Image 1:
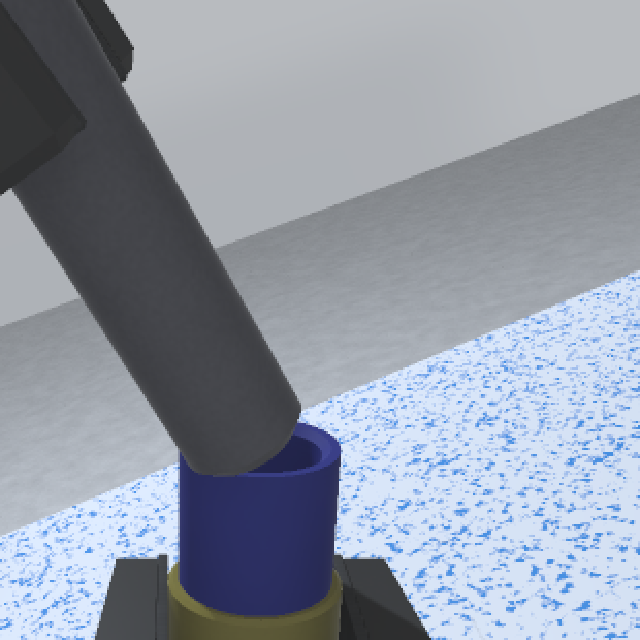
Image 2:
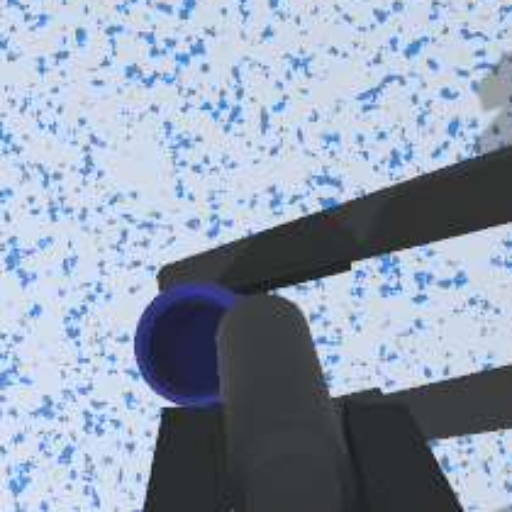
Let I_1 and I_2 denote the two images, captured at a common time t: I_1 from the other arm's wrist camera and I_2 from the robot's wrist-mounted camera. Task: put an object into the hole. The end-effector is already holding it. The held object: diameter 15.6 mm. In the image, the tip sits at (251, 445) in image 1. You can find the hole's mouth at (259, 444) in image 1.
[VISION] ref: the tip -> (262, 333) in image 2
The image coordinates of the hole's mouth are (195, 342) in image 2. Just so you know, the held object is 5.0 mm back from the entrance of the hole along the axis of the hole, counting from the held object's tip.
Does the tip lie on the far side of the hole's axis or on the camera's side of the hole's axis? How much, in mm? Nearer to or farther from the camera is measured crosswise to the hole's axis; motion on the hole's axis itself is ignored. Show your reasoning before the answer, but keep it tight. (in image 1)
Image 1: tip at (251, 445), hole at (259, 444)
Image 2: tip at (262, 333), hole at (195, 342)
Let g be the gap along the axis, d the offset away from image 1's camera, and s the offset to the right in image 1
s ≈ -1.1 mm
In image 1 it looks -0.1 mm out along the axis: 0.93 g + 0.37 d = -0.1
In image 2 it looks -9.1 mm out along the axis: 0.26 g + 0.77 d + 0.59 s = -9.1
Solving: g = 4.9 mm, d = -12.6 mm
Final answer: camera's side, 12.6 mm
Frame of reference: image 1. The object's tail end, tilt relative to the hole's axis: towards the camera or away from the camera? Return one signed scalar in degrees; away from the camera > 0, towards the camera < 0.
-10
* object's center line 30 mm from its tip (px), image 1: (126, 238)
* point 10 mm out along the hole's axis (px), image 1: (261, 375)
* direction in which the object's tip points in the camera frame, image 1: [0.49, 0.76, 0.42]
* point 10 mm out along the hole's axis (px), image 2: (181, 335)
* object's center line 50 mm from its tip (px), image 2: (287, 463)
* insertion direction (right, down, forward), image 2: [0.22, 0.17, 0.96]
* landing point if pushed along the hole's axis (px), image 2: (267, 337)
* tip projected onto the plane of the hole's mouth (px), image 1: (249, 481)
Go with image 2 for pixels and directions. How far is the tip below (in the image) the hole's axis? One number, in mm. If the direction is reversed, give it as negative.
-0.5
